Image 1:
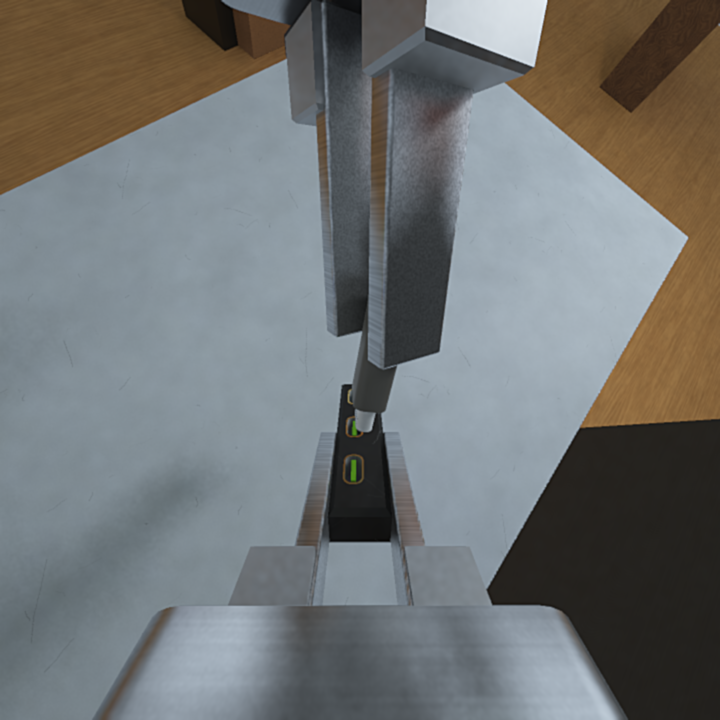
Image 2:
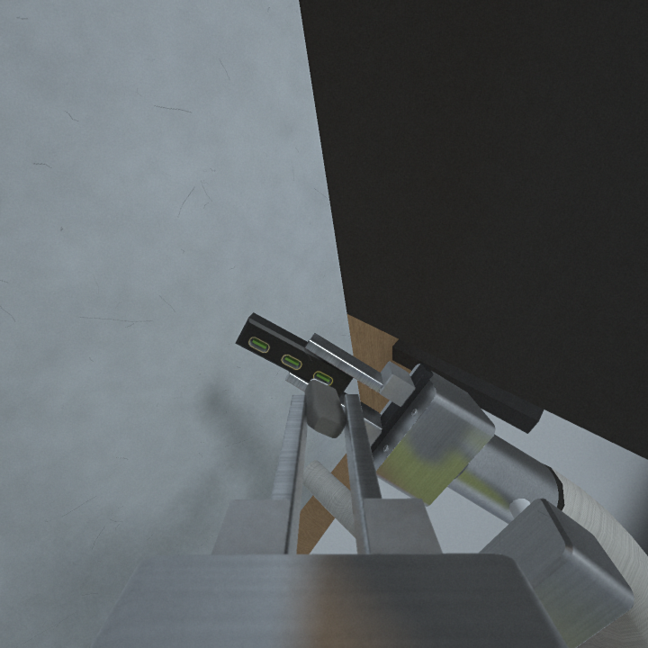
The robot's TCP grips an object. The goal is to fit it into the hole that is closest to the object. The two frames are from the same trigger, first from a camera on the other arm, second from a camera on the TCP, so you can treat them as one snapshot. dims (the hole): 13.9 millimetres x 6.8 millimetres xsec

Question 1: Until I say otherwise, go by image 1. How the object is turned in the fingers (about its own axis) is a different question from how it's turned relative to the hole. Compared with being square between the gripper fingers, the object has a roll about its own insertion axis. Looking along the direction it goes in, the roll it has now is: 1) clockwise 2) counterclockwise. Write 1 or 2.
1
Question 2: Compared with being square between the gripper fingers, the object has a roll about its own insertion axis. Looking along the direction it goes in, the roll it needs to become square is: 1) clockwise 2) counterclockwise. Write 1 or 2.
2
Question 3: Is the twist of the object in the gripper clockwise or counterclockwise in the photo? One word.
clockwise
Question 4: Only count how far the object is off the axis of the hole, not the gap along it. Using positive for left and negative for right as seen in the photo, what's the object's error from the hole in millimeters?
-3.8 mm
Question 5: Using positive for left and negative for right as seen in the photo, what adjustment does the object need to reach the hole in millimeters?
+3.8 mm
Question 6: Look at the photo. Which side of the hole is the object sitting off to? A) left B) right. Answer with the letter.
B
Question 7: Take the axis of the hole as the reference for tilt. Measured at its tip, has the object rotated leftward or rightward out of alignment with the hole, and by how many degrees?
Leftward, 10°
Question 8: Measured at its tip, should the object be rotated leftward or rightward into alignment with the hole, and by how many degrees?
Rightward, 10°
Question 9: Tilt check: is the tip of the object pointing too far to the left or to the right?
left
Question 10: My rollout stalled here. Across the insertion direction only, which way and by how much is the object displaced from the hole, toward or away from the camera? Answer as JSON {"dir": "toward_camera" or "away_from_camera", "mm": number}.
{"dir": "away_from_camera", "mm": 5.1}
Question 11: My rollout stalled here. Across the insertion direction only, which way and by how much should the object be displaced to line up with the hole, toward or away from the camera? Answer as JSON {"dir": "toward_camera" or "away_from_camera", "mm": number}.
{"dir": "toward_camera", "mm": 5.1}
